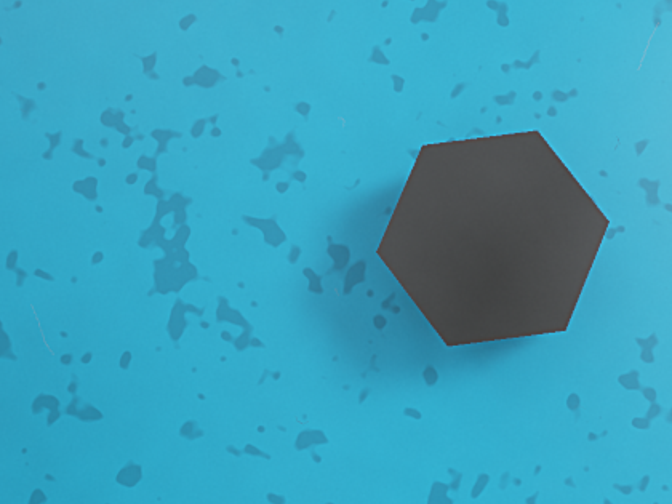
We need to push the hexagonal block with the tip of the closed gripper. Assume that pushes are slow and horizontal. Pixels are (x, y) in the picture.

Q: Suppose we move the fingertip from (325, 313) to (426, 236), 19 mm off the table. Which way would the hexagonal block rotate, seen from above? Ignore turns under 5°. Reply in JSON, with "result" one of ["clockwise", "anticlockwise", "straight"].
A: {"result": "clockwise"}

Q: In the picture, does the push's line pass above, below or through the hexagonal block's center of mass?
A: Above it

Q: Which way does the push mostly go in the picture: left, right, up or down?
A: right
